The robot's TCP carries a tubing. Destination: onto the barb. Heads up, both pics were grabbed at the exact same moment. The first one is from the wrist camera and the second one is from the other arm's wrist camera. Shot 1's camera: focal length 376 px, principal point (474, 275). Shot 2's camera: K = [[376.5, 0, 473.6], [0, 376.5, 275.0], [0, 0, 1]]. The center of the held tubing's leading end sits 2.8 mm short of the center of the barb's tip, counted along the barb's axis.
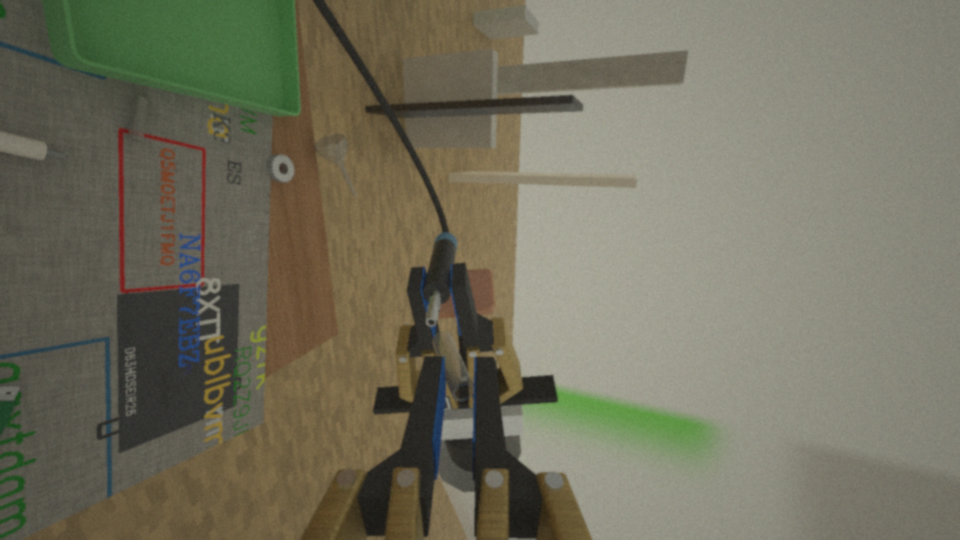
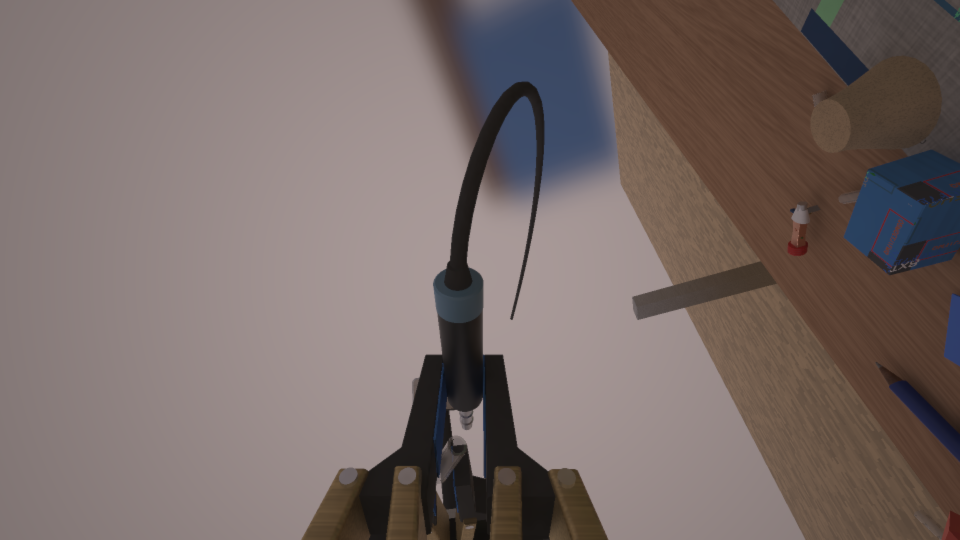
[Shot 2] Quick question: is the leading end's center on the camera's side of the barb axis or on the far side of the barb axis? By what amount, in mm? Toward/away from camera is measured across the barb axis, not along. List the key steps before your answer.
Leading end at (457, 445), barb at (466, 425)
Gap along the axis ≈ 2.8 mm
Pushed straight on, it lands at (457, 442)
Its miss has a component of 16.3 px towards the camera
Scale that way ≈ 2.3 px/mm
Offset = 16.3 / 2.3 = 7.1 mm
Answer: camera's side, 7.1 mm

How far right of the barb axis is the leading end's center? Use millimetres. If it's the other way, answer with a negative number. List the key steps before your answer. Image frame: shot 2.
Leading end at (457, 445), barb at (466, 425)
Gap along the axis ≈ 2.8 mm
Pushed straight on, it lands at (457, 442)
Its miss has a component of 11.0 px left
Scale that way ≈ 2.36 px/mm
Offset = 11.0 / 2.36 = 4.7 mm
Answer: -4.7

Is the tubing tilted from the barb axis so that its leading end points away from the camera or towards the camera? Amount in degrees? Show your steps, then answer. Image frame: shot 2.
Leading end at (457, 445)
20 mm back along its center line: (445, 463)
If it were straight, that would be at (459, 464)
The difference has a component of 2.0 px away from the camera
At about 2.26 px/mm, that's 2.0 / 2.26 = 0.9 mm
Its back end leans asin(0.9 / 20) = 3° that way, so its leading end points towards the camera
Answer: towards, 3 degrees

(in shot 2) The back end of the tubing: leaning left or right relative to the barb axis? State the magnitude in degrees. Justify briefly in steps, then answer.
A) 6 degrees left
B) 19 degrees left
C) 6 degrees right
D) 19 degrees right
Leading end at (457, 445)
20 mm back along its center line: (445, 463)
If it were straight, that would be at (459, 464)
The difference has a component of 14.0 px left
At about 2.2 px/mm, that's 14.0 / 2.2 = 6.4 mm
Its back end leans asin(6.4 / 20) = 19° that way, so its leading end points right
Answer: B

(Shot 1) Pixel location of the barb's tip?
(431, 322)

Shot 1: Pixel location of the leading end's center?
(441, 339)

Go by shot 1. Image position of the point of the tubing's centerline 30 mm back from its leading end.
(461, 385)

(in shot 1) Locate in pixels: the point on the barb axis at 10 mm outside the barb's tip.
(428, 336)

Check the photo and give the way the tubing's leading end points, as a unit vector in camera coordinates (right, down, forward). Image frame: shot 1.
[-0.31, -0.42, 0.85]

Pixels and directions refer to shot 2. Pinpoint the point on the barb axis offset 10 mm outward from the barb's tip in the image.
(467, 435)

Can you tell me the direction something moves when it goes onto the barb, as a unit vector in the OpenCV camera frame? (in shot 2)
[-0.02, -0.74, -0.67]

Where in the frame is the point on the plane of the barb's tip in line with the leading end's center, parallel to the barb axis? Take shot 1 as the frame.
(442, 335)

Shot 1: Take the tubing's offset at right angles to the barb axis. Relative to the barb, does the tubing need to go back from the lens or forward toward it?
Forward toward the lens, 6.2 mm.

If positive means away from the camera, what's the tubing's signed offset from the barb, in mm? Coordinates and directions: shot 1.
+6.2 mm
